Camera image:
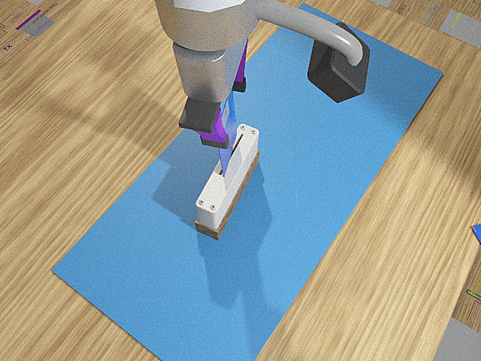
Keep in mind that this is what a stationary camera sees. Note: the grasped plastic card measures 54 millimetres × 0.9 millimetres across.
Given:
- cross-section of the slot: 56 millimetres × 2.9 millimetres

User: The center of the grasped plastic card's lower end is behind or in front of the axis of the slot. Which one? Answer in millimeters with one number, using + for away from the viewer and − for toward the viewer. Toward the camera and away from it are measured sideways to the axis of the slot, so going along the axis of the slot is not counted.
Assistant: -3

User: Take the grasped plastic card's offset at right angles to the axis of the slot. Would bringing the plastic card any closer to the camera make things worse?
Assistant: Yes

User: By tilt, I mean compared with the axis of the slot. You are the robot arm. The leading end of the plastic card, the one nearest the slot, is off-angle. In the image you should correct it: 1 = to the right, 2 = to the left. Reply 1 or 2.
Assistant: 2

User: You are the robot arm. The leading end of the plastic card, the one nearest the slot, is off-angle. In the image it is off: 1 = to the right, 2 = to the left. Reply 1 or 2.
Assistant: 1

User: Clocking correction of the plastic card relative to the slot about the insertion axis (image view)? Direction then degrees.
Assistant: CW 11 deg

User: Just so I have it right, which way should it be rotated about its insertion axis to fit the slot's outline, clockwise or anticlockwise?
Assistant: Clockwise
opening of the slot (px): [231, 153]
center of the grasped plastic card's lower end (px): [230, 155]
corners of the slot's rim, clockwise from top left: [241, 133], [243, 134], [221, 175], [218, 174]
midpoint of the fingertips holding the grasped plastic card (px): [224, 114]
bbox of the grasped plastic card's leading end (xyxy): [223, 134, 236, 176]
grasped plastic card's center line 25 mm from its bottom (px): [228, 143]
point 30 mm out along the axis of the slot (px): [231, 138]
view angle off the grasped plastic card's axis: 29 degrees
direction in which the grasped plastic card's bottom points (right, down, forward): [0.05, 0.43, 0.90]
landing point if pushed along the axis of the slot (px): [230, 155]
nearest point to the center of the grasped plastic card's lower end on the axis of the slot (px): [231, 153]
